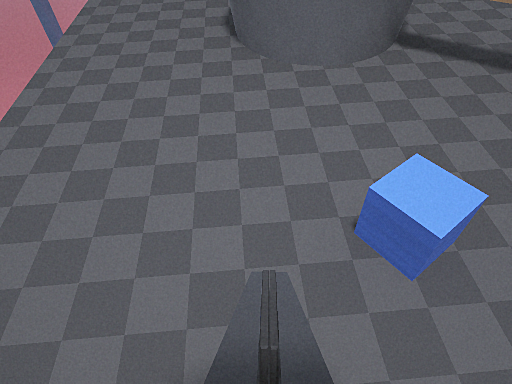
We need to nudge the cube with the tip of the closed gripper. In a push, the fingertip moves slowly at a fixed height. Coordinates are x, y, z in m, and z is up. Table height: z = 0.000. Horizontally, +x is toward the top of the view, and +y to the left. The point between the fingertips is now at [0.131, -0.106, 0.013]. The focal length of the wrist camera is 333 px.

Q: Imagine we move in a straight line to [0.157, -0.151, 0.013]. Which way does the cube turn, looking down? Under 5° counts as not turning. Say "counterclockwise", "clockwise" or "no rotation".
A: clockwise
